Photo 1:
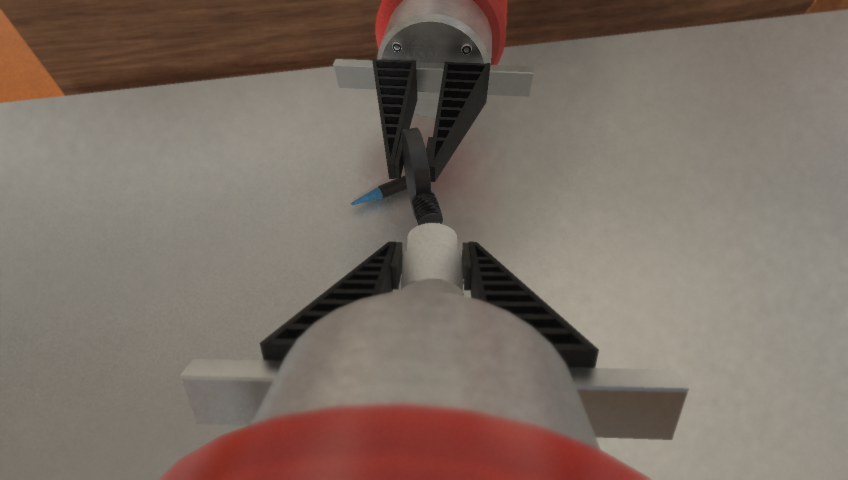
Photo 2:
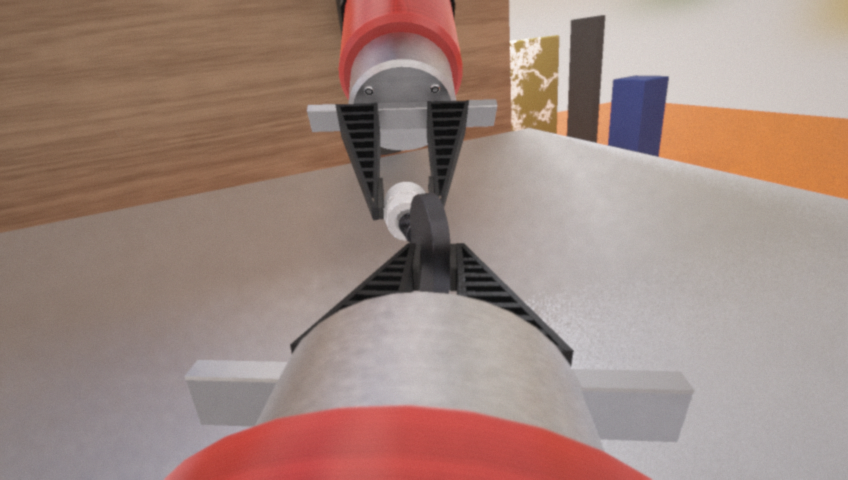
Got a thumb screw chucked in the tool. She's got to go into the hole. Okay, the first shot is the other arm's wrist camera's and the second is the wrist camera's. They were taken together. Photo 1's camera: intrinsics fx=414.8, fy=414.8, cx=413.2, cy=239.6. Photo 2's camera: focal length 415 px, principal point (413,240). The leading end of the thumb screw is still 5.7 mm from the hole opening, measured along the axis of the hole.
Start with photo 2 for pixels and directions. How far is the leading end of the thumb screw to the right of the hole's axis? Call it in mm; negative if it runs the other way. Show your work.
Leading end at (409,222), hole at (407,221)
Gap along the axis ≈ 5.7 mm
Pushed straight in, it lands at (408,217)
Its miss has a component of 1.4 px to the right
Scale that way ≈ 2.33 px/mm
Offset = 1.4 / 2.33 = 0.6 mm
So: 0.6
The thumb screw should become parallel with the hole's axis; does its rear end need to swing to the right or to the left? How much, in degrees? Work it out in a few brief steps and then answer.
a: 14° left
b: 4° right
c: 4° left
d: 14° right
Leading end at (409,222)
30 mm back along its center line: (432,253)
If it were straight, that would be at (412,255)
The difference has a component of 20.4 px to the right
At about 2.85 px/mm, that's 20.4 / 2.85 = 7.2 mm
Its rear end leans asin(7.2 / 30) = 14° that way, so its leading end points to the left
So: a
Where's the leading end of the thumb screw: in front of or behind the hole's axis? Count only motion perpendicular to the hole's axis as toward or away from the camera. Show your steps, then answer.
Photo 2: leading end at (409,222), hole at (407,221)
Photo 1: leading end at (430,222), hole at (432,237)
Let g be the gap along the axis, d the offset away from photo 2's camera, and s the offset to the right in photo 2
s ≈ 0.6 mm
In photo 2 it looks 0.6 mm out along the axis: 0.37 g + 0.93 d = 0.6
In photo 1 it looks 5.6 mm out along the axis: 0.81 g - 0.59 d + 0.02 s = 5.6
Solving: g = 5.7 mm, d = -1.6 mm
So: in front
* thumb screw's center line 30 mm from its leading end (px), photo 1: (414,168)
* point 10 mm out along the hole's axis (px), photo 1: (432,216)
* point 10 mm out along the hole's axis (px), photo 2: (408,230)
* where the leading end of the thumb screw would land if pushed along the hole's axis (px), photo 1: (430,234)
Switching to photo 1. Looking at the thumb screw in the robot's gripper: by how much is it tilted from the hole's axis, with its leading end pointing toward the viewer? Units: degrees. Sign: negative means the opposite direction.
1
